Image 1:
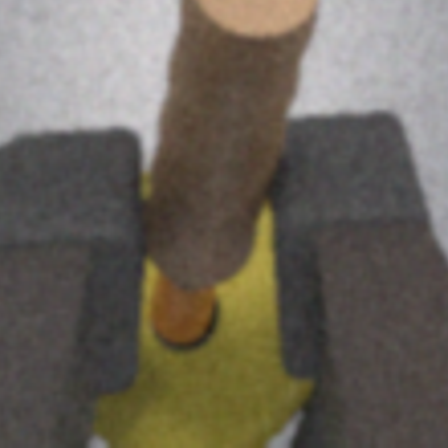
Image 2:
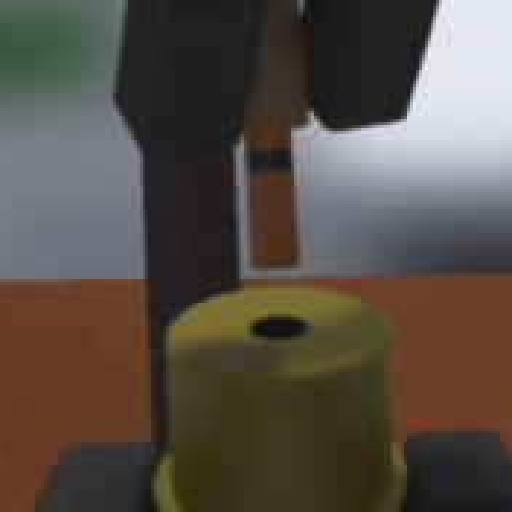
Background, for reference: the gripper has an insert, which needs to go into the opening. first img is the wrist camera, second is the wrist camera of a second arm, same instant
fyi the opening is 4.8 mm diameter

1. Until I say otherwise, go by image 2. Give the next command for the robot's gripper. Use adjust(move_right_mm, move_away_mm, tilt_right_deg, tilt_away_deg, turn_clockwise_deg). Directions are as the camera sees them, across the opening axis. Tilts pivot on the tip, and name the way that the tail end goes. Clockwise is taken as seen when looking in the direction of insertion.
adjust(0.2, 0.1, 2, -25, 0)
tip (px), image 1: (179, 312)
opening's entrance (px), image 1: (184, 312)
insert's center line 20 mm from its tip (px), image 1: (212, 165)
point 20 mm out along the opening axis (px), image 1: (172, 312)
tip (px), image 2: (275, 267)
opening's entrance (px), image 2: (278, 327)
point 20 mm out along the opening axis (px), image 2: (273, 95)
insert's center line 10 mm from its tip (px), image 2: (268, 149)
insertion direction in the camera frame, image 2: [0.02, 0.99, 0.10]
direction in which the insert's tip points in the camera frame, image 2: [0.07, 0.94, -0.32]
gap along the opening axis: 5 mm
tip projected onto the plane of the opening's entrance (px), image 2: (277, 327)
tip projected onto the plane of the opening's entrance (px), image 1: (182, 312)
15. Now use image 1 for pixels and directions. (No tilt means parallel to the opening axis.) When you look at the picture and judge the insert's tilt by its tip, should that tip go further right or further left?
The tip should go further right.
